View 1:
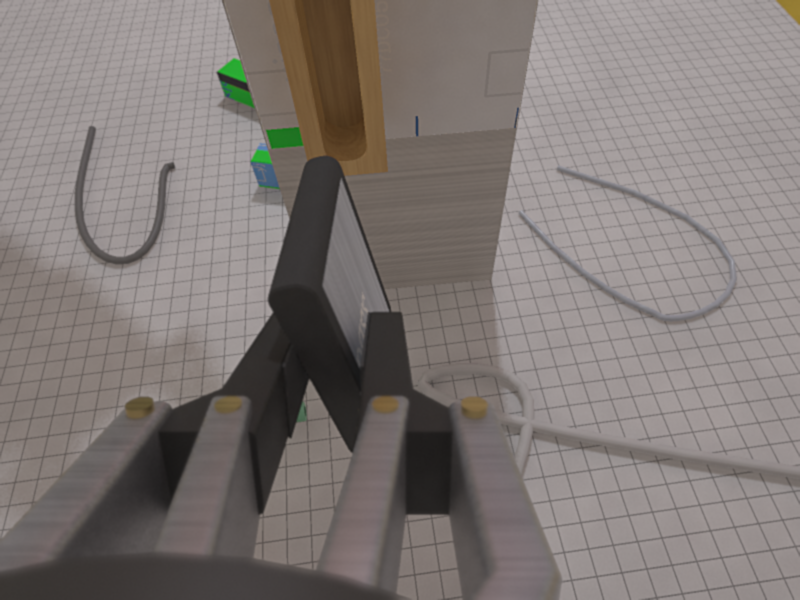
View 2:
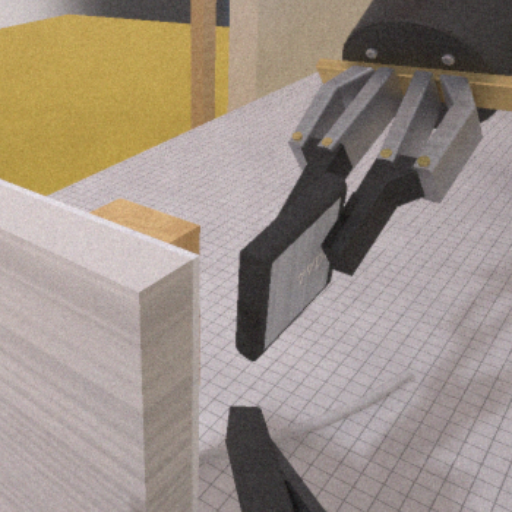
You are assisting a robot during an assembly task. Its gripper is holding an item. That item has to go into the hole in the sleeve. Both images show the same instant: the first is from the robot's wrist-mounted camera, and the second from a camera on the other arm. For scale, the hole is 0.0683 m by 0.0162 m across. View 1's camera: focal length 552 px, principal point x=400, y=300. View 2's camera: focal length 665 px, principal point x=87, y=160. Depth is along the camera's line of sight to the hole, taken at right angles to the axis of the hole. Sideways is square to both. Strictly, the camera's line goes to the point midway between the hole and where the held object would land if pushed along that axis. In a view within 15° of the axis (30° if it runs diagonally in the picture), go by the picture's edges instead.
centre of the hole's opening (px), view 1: x=335, y=83
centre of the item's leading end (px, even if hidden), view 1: x=352, y=246
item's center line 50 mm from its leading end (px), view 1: x=337, y=368
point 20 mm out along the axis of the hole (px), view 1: x=336, y=122
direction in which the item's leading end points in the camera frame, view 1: [0.01, -0.67, 0.74]
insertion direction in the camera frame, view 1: [-0.08, -0.83, 0.55]
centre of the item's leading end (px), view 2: x=248, y=309
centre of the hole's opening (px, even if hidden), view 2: x=160, y=328
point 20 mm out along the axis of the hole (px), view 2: x=198, y=302
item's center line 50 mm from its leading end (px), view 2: x=320, y=237
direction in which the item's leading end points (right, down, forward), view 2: [-0.72, 0.49, -0.48]
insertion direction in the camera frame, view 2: [-0.71, 0.28, -0.64]
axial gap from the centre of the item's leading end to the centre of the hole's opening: 53.4 mm
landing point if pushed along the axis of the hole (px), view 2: x=157, y=379
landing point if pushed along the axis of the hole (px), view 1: x=347, y=132
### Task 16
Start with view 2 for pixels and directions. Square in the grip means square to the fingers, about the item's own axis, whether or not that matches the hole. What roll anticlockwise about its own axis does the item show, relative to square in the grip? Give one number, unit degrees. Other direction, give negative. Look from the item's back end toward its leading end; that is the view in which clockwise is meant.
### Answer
14
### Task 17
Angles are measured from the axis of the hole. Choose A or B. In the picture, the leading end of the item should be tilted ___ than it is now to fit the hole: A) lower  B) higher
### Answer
B
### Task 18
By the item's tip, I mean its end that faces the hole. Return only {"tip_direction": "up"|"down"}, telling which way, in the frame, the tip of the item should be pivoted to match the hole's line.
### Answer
{"tip_direction": "up"}
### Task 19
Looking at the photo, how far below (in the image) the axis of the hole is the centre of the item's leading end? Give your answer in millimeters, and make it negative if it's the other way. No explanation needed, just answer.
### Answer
12.1
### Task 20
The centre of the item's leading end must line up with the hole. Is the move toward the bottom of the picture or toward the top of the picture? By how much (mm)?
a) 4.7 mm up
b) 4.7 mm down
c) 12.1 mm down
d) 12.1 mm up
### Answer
d
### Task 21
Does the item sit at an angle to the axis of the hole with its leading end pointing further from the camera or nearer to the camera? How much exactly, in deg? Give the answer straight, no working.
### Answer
further, 14 degrees
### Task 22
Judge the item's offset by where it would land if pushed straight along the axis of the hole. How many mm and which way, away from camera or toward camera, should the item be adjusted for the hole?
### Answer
16.4 mm toward the camera.
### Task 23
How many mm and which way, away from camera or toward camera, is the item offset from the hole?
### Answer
16.4 mm away from the camera.
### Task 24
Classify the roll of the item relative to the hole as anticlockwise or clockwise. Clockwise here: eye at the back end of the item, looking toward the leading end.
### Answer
anticlockwise
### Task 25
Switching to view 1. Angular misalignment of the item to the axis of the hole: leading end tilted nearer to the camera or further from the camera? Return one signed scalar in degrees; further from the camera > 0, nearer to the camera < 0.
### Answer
14
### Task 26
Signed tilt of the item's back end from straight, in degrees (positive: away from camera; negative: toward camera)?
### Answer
-14°
